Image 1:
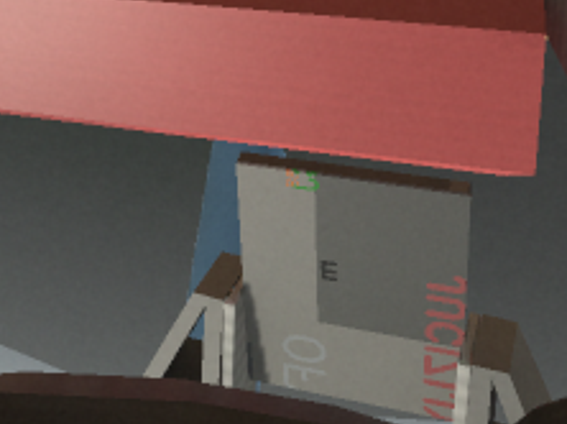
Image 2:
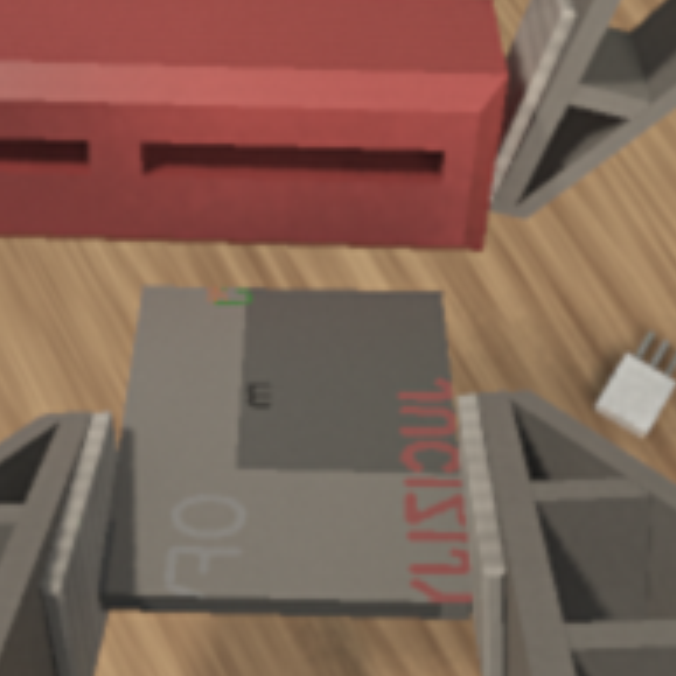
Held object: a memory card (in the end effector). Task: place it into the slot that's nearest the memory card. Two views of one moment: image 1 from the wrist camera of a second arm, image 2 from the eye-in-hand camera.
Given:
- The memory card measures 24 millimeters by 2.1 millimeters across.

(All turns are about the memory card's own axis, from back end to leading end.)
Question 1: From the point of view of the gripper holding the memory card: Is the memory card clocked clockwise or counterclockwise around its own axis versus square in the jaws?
clockwise
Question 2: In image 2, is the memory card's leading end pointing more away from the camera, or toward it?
away
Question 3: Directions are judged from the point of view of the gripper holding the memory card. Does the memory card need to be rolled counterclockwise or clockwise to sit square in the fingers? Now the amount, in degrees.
counterclockwise, 5 degrees
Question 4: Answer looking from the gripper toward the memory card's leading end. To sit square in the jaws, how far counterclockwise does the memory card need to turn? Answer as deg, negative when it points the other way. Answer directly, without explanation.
5
